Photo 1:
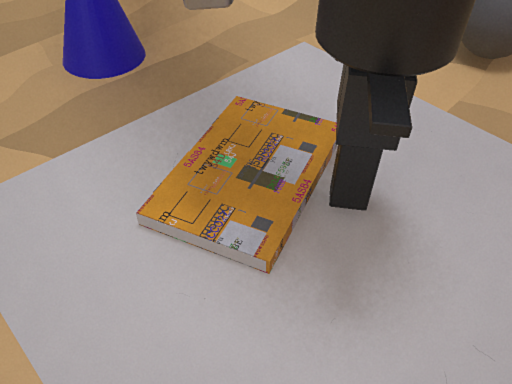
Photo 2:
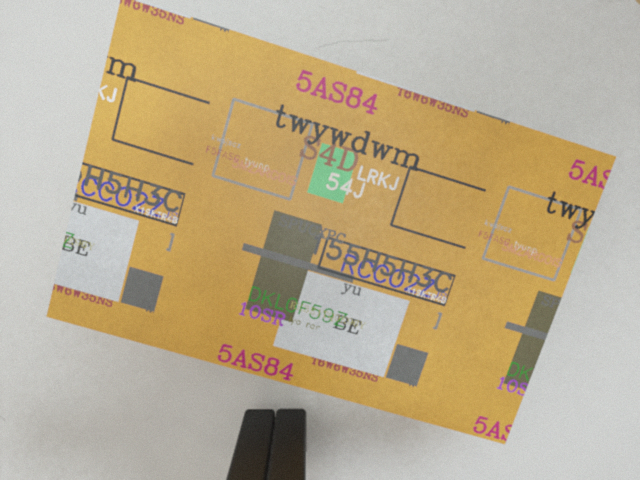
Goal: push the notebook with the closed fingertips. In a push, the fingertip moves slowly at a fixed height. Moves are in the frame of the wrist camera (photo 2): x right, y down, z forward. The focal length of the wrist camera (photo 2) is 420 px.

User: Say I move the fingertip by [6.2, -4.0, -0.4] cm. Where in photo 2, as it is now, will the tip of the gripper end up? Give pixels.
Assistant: [487, 312]

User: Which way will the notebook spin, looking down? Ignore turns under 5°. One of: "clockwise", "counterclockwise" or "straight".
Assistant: counterclockwise
